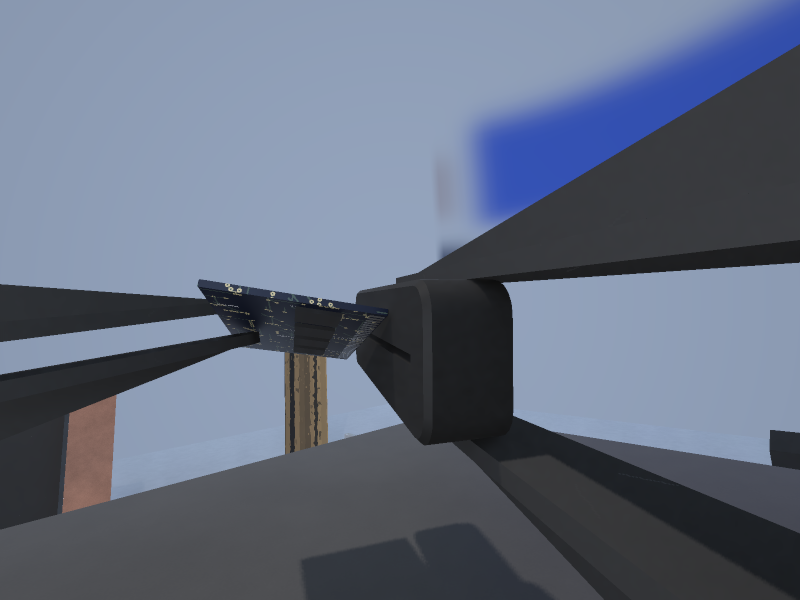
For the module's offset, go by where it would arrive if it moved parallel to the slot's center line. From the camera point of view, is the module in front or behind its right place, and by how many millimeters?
Behind, 14 mm

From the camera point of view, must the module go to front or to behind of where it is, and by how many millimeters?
To front, 14 mm

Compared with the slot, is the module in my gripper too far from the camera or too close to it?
It's too far from the camera.

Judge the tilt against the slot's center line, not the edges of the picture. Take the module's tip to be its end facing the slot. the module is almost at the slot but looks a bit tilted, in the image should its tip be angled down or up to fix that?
its tip should be angled up.

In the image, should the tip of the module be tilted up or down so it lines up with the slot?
up
